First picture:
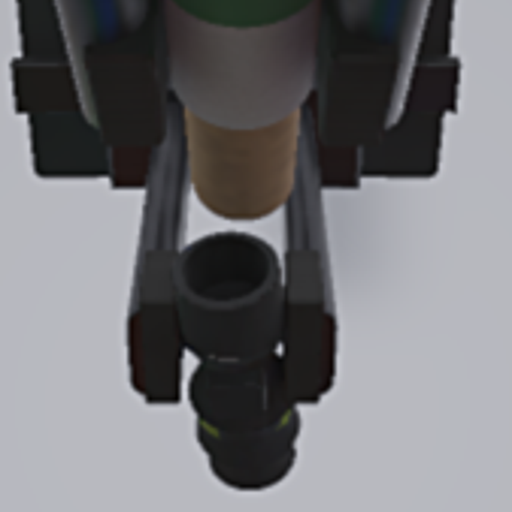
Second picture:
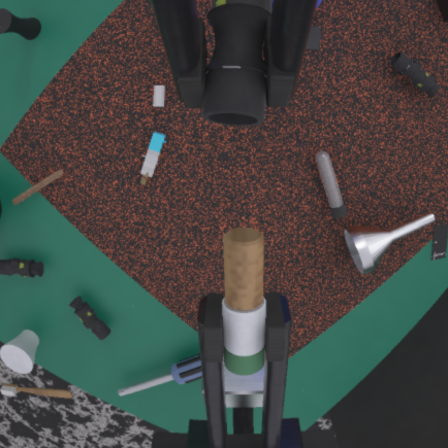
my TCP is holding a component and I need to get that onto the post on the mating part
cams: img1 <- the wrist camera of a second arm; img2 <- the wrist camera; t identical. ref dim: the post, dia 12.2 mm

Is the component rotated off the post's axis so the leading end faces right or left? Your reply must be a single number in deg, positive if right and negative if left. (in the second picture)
-5

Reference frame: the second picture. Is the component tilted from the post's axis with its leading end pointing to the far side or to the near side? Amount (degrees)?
Near side, 21 deg

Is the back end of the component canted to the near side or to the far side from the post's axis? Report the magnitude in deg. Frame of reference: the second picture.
Far side, 21 deg

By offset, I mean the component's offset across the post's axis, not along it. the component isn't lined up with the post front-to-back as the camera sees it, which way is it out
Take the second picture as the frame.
forward, toward the camera

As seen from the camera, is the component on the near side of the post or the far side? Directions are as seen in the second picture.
near
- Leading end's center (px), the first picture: (225, 268)
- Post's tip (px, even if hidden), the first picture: (242, 179)
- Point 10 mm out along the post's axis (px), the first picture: (242, 214)
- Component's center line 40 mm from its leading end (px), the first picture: (247, 422)
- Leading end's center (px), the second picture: (233, 119)
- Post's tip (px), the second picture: (243, 234)
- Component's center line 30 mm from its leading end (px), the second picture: (240, 18)
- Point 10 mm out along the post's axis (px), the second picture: (243, 202)
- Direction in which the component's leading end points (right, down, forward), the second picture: [-0.07, 1.00, -0.02]
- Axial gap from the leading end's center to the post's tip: 34.4 mm
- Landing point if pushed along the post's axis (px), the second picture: (235, 238)
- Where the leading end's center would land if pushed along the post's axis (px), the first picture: (221, 159)

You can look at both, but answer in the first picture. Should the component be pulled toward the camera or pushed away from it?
pulled

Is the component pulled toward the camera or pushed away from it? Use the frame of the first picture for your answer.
pushed

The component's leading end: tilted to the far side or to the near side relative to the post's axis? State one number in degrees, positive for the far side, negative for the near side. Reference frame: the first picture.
21
